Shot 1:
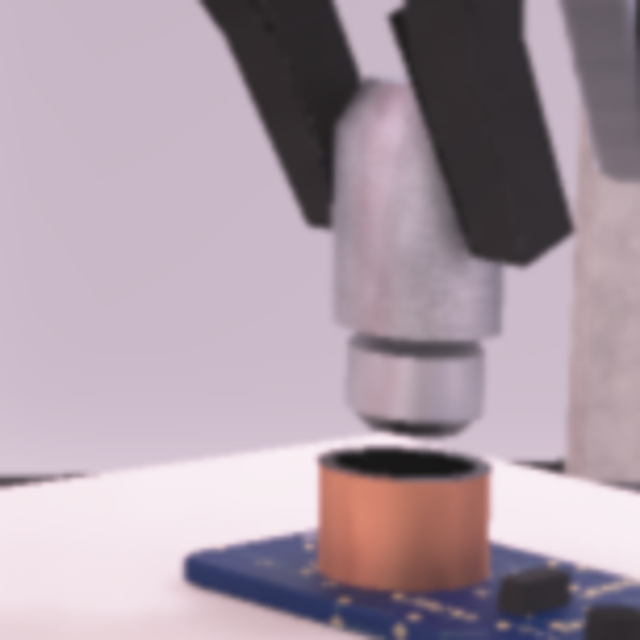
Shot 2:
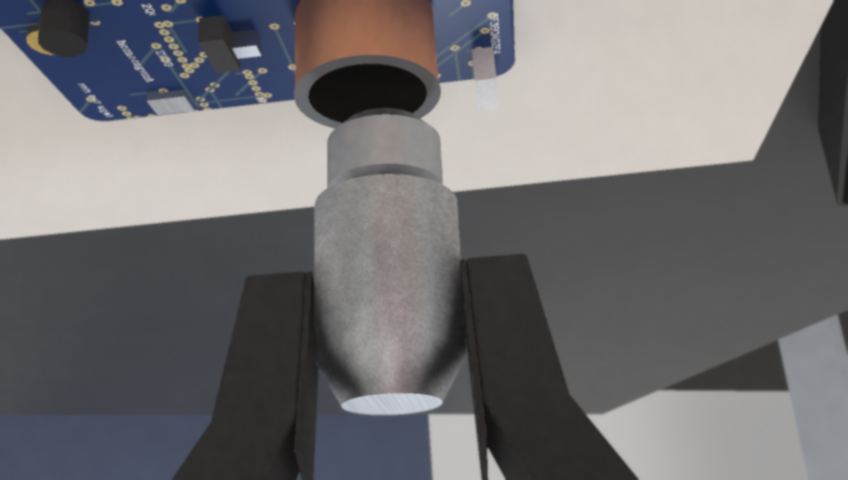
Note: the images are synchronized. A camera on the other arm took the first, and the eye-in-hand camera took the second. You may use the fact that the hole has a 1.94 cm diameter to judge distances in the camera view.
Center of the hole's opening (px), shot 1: [405, 463]
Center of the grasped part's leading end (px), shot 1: [414, 427]
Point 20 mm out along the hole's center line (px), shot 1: [407, 315]
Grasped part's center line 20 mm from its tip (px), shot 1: [418, 280]
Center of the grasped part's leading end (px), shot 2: [383, 128]
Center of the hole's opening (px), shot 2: [367, 96]
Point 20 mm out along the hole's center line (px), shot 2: [373, 208]
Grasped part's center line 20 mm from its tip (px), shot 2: [387, 240]
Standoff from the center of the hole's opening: 0.0042 m
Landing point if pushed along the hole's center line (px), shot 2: [382, 105]
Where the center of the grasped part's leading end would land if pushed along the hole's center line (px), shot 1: [413, 458]

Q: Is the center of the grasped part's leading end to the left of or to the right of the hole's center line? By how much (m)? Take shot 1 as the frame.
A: Right, 0.0011 m

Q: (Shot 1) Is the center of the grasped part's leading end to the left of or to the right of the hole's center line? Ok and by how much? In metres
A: Right, 0.0011 m

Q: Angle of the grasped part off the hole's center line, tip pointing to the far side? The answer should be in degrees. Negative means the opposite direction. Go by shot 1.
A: 1.0

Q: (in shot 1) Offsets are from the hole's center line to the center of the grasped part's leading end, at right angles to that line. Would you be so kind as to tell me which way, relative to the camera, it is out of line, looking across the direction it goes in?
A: Away from the camera

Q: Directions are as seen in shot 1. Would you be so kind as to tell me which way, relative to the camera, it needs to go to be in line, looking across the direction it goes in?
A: Toward the camera

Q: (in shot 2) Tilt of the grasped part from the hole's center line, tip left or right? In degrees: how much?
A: Right, 1.1°
